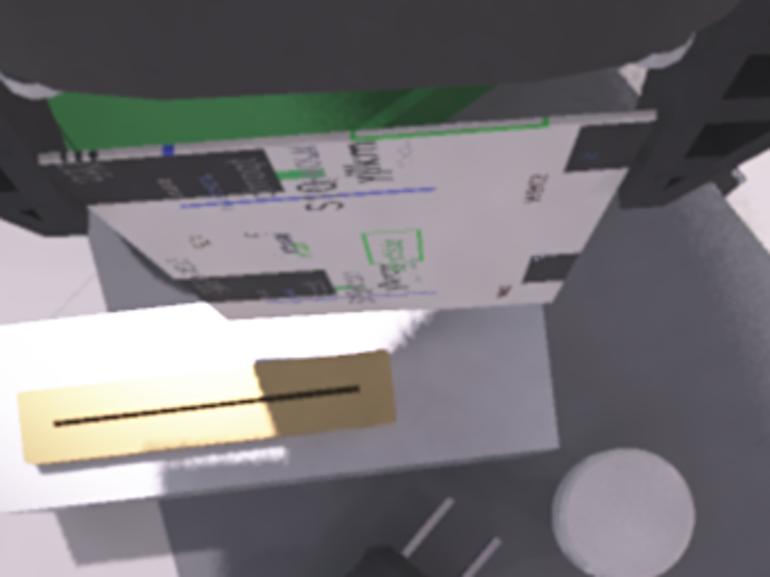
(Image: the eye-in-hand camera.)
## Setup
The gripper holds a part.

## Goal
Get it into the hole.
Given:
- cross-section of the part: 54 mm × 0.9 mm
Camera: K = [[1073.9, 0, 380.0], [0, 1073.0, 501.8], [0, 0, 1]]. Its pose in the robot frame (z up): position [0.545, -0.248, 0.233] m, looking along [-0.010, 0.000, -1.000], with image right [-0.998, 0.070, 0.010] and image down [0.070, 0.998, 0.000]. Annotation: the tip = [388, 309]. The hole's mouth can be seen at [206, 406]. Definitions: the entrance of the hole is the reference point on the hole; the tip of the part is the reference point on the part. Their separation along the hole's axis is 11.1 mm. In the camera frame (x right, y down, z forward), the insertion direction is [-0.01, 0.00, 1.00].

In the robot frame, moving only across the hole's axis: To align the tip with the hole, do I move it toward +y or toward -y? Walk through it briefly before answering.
Move to the right ≈ -31.9 mm, along [-1.00, 0.07, 0.00]
Move toward the bottom of the picture ≈ 15.1 mm, along [0.07, 1.00, 0.00]
y: -31.9 × 0.07 + 15.1 × 1.0 = 12.9 mm
So: +y
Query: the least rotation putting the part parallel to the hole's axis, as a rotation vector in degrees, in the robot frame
[0, -4, 0]
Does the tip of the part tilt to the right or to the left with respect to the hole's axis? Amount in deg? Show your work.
Tip at [388, 309]
50 mm back along its center line: [368, 237]
If it were straight, that would be at [395, 235]
The difference has a component of 27.2 px to the left
At about 8.34 px/mm, that's 27.2 / 8.34 = 3.3 mm
Its back end leans asin(3.3 / 50) = 4° that way, so its tip points to the right
So: Right, 4°
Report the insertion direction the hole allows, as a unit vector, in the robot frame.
[0.00, 0.00, -1.00]
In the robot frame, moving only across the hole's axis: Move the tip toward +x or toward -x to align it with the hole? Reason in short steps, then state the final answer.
Move to the right ≈ -31.9 mm, along [-1.00, 0.07, 0.00]
Move toward the bottom of the picture ≈ 15.1 mm, along [0.07, 1.00, 0.00]
x: -31.9 × -1.0 + 15.1 × 0.07 = 33.0 mm
So: +x
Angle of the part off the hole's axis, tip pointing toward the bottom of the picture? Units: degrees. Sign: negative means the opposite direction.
0
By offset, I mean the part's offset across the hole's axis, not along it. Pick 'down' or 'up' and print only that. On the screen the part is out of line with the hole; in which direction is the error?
up
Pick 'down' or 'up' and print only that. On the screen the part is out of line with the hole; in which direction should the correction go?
down
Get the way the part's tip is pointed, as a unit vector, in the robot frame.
[-0.07, 0.00, -1.00]
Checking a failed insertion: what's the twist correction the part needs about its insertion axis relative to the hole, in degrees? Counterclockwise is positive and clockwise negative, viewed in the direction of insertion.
4°
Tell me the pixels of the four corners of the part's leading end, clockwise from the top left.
[235, 316], [542, 297], [543, 302], [236, 322]
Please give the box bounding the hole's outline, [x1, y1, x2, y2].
[58, 385, 354, 427]
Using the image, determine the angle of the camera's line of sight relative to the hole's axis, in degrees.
10°
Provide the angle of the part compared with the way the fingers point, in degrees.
15°
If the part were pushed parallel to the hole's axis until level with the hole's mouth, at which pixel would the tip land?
[387, 321]
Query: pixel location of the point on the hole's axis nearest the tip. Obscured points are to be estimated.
[196, 400]
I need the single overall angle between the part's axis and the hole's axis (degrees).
4°
